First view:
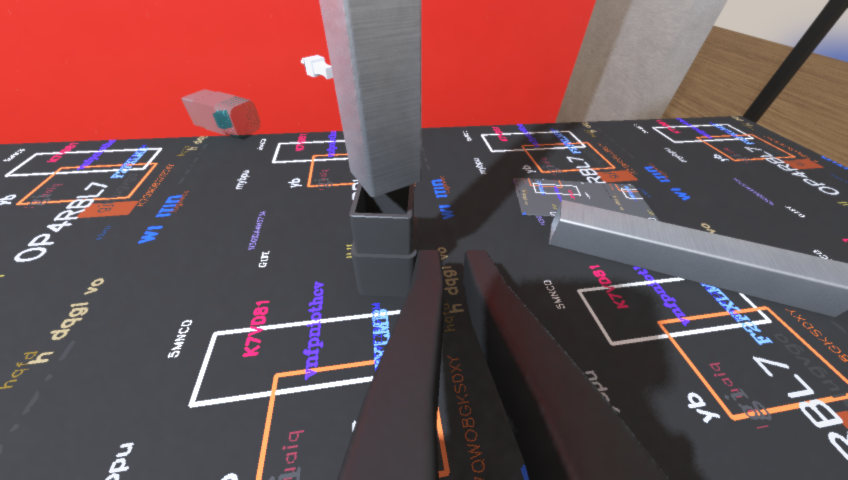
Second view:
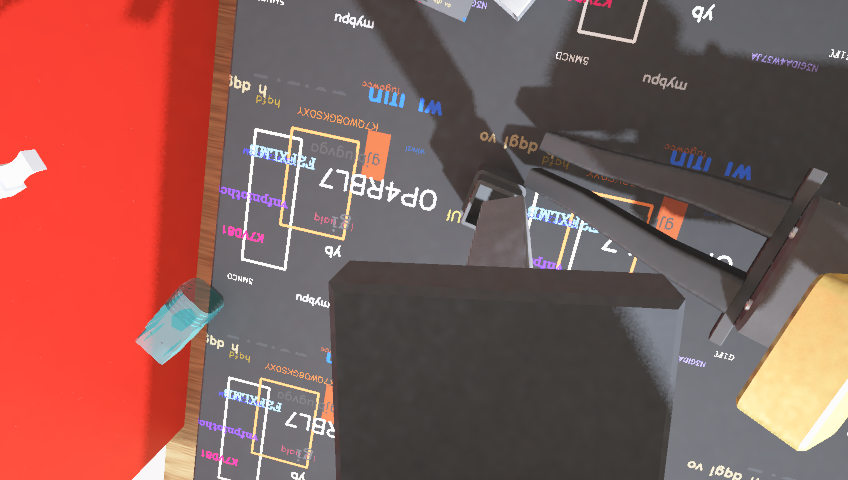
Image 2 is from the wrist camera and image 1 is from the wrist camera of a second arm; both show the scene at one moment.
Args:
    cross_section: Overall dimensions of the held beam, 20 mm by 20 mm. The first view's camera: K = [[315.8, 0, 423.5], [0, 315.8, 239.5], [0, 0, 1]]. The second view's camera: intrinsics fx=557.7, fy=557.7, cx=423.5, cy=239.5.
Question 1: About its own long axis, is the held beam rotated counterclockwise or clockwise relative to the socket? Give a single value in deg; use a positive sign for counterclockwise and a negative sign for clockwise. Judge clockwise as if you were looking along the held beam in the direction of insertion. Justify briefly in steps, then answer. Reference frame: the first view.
Across its tip, its midline runs from (359, 183) to (409, 167)
Matched to the socket, that would run from (357, 174) to (413, 175)
So it's rolled about 32° counterclockwise
Answer: 32
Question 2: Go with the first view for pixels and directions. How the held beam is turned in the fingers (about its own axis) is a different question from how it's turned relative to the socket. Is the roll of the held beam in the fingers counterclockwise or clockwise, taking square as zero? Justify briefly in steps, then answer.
Across its tip, its midline runs from (359, 183) to (409, 167)
Square in the fingers, that would run from (358, 180) to (411, 169)
So it's rolled about 11° counterclockwise
Answer: counterclockwise
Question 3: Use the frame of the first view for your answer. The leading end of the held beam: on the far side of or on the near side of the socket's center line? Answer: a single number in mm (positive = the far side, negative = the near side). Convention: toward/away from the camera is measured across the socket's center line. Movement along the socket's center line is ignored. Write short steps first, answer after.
The first view: tip at (385, 175), socket at (383, 197)
The second view: tip at (505, 218), socket at (491, 210)
Let g be the gap along the axis, d the offset away from the first view's camera, and s the offset to the right in the first view
s ≈ 1.2 mm
In the first view it looks 8.1 mm out along the axis: 0.8 g + 0.6 d = 8.1
In the second view it looks 7.2 mm across the axis (right is positive): -0.99 d + 0.11 s = 7.2
Solving: g = 15.5 mm, d = -7.1 mm
Answer: -7.1
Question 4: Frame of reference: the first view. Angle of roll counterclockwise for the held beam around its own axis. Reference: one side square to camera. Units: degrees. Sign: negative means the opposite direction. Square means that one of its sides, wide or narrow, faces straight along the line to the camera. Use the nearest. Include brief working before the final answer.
Across its tip, its midline runs from (359, 183) to (409, 167)
Square to the camera, that would run from (357, 177) to (412, 173)
So it's rolled about 23° counterclockwise
Answer: 23
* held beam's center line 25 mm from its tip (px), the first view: (378, 105)
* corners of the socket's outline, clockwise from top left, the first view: (362, 182), (409, 184), (407, 214), (354, 212)
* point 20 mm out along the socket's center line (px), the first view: (380, 153)
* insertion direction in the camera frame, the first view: [-0.03, 0.71, 0.70]
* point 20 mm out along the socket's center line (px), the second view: (490, 219)
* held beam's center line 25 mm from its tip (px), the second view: (504, 233)
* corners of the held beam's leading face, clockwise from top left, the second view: (481, 201), (524, 195), (530, 236), (488, 242)
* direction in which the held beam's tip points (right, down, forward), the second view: [0.16, -0.28, 0.95]
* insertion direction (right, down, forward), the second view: [0.15, -0.26, 0.96]
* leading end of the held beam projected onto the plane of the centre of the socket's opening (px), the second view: (506, 212)
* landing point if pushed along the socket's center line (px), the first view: (387, 208)
